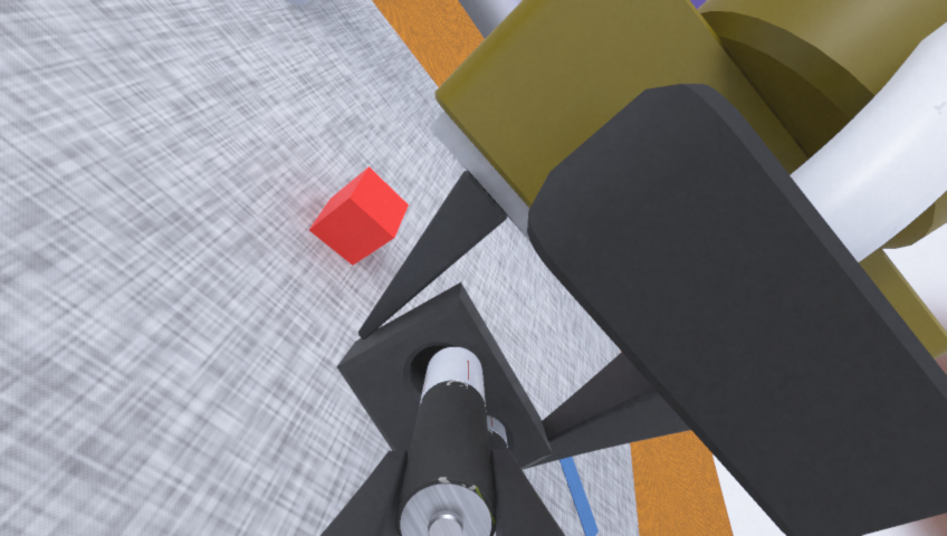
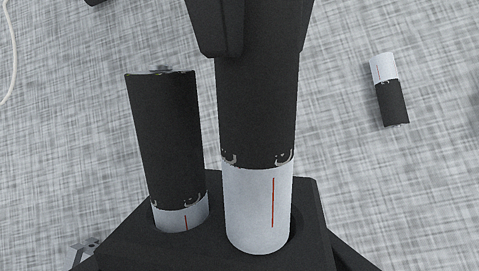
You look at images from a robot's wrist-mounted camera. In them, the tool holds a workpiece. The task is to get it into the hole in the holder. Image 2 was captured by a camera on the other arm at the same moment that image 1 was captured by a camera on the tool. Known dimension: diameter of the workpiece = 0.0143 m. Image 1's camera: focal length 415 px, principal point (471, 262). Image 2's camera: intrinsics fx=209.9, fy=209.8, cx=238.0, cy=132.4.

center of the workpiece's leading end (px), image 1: (454, 372)
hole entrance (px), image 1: (437, 375)
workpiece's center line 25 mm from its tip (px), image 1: (451, 426)
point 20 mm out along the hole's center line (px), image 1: (431, 416)
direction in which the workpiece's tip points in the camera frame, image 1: [-0.01, -0.17, 0.99]
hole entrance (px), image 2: (265, 217)
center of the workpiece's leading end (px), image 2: (257, 228)
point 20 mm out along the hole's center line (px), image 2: (266, 141)
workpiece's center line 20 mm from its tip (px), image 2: (256, 148)
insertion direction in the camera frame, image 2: [0.04, 0.94, 0.33]
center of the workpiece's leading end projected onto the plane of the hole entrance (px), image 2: (257, 229)
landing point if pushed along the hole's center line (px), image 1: (454, 372)
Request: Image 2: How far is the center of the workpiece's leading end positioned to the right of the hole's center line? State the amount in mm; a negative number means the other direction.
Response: -2.0
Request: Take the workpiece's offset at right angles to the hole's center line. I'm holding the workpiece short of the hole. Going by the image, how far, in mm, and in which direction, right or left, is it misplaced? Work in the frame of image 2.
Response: 2.0 mm, left
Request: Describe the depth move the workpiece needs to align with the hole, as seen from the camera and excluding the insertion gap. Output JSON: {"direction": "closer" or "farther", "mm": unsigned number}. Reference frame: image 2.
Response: {"direction": "farther", "mm": 4.0}
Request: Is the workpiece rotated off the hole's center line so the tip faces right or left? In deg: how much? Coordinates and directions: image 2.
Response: 0°
